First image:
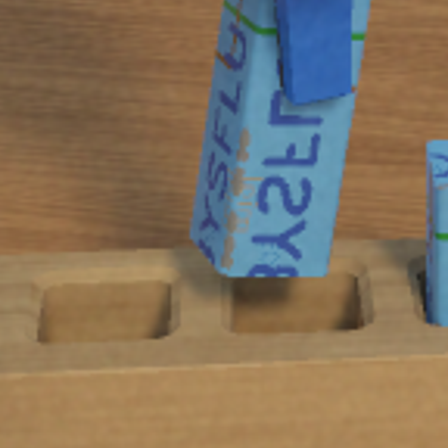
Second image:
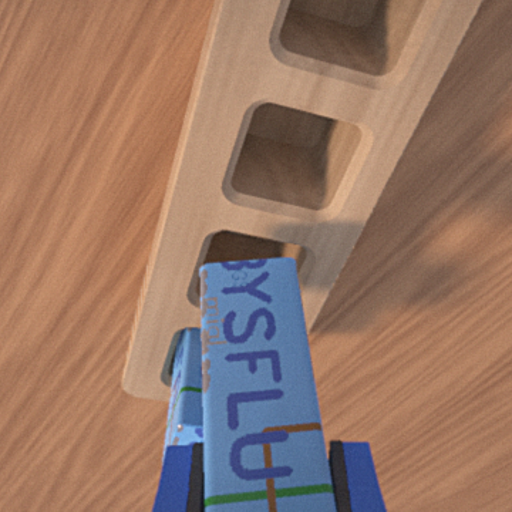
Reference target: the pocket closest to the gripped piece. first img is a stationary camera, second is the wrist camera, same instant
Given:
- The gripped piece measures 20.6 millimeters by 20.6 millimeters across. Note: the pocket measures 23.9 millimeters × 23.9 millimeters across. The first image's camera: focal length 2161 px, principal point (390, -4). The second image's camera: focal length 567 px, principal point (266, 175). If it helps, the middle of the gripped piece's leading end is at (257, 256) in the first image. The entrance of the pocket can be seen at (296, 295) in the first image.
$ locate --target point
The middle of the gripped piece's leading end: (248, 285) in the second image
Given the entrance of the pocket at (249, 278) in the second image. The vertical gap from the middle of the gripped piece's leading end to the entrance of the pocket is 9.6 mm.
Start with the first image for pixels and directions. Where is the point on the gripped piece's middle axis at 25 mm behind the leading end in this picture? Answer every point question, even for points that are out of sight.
(277, 126)
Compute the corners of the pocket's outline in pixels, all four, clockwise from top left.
(230, 267), (356, 262), (365, 324), (232, 330)
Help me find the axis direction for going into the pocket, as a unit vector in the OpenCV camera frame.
[0.01, 0.93, 0.36]
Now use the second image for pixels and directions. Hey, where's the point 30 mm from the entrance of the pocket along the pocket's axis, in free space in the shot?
(250, 384)
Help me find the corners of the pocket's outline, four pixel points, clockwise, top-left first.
(214, 233), (311, 253), (281, 318), (191, 301)
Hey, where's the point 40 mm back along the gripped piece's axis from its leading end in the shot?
(266, 478)
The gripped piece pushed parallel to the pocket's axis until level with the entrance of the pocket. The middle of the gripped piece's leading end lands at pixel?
(248, 256)
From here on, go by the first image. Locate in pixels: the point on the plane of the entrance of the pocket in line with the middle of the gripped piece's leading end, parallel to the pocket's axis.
(259, 302)
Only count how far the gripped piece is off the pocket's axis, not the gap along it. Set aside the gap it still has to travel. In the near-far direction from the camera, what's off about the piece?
It's too near the camera.
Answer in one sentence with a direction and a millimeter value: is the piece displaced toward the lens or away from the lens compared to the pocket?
It is displaced 2.4 mm toward the lens.
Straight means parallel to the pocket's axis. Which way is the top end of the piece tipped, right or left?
It's tipped right.
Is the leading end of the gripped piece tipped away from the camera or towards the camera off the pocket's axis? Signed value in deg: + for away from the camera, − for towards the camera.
-7
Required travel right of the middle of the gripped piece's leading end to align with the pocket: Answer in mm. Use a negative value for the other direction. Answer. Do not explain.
6.9
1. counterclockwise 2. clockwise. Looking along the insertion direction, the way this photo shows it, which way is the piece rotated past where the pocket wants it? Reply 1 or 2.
1
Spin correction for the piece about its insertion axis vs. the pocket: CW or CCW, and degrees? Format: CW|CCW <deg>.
CW 18
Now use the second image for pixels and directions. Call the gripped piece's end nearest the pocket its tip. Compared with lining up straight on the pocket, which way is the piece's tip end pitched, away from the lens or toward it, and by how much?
Toward the lens, 12°
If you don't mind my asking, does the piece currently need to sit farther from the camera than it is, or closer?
farther
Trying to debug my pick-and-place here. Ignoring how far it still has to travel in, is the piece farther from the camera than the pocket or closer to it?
Closer
